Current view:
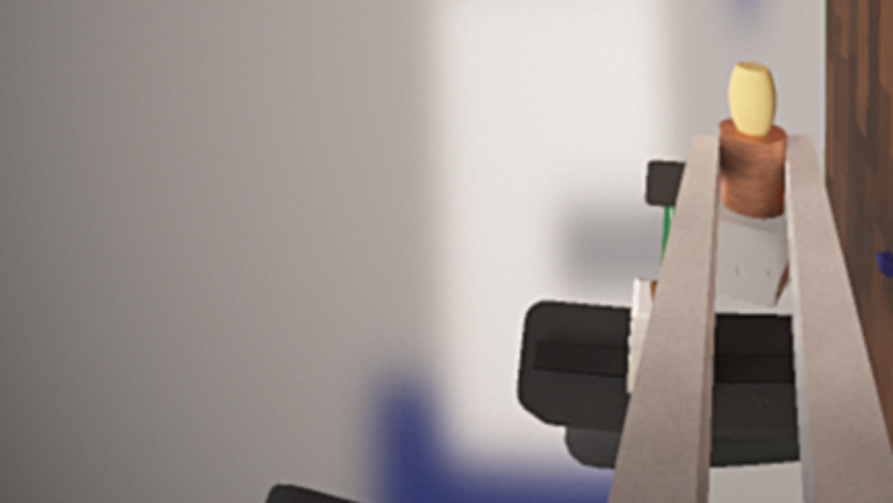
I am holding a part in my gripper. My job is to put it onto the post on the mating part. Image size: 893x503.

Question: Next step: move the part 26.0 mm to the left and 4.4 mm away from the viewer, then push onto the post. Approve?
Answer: Not yet. Turn the part 20° anticlockwise, as seen from its back end. Then make that move, and slide it straight on.

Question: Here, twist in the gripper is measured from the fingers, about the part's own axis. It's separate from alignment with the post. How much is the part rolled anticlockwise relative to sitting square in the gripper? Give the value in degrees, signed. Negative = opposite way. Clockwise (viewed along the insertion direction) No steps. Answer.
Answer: -20

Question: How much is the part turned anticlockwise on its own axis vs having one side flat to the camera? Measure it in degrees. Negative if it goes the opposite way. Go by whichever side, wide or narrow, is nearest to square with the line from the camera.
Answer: -20

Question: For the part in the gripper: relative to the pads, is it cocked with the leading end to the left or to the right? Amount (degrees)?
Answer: 0°
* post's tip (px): (663, 283)
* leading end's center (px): (753, 285)
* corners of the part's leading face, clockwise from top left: (733, 262), (789, 277), (774, 309), (716, 293)
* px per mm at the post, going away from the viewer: 2.5
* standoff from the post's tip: 1.9 mm
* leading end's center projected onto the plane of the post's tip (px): (753, 289)
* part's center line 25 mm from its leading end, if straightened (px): (752, 224)
